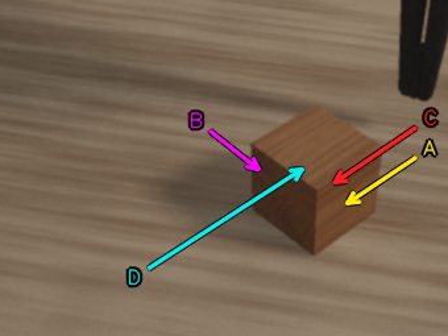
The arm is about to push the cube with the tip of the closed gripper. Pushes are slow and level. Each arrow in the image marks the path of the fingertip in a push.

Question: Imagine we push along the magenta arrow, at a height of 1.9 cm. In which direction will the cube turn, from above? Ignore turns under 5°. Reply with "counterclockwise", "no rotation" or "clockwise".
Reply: counterclockwise
